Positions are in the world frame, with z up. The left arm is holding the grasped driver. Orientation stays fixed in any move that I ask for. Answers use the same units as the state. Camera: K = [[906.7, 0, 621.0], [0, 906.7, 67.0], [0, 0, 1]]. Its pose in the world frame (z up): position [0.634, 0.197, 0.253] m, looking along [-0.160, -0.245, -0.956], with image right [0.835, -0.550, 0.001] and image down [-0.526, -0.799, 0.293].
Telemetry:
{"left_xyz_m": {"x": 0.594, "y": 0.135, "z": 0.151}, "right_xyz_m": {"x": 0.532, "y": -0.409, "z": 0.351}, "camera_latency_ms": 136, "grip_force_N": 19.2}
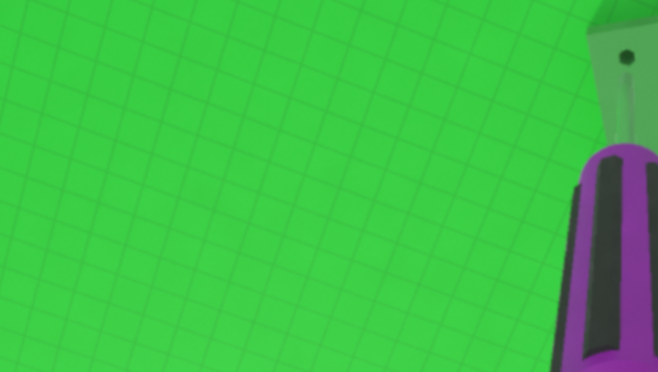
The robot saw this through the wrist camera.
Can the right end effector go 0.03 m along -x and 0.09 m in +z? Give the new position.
{"x": 0.502, "y": -0.409, "z": 0.441}
